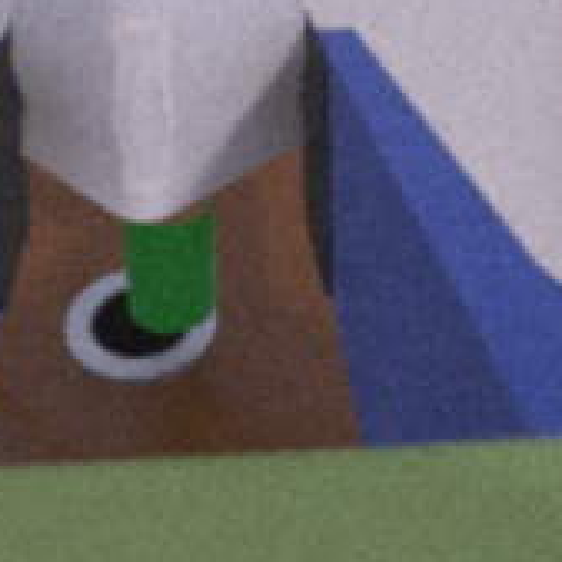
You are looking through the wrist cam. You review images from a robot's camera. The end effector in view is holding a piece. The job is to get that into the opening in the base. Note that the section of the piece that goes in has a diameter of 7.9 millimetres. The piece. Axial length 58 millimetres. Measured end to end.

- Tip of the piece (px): (173, 306)
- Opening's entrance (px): (141, 320)
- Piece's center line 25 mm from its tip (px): (161, 64)
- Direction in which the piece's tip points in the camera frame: [0.00, 0.87, 0.50]
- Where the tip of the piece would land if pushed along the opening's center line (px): (178, 348)
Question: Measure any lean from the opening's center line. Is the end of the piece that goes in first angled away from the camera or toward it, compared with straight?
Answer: toward
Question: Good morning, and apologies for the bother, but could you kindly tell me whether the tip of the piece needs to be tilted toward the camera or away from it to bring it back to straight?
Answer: Away
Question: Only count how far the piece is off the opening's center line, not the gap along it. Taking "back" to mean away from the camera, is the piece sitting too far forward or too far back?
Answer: too far forward
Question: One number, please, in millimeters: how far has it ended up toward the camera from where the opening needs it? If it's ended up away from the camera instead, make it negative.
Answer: +4.3 mm
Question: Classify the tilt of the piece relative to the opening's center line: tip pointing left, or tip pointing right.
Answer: Left
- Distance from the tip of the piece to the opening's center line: 5.2 mm
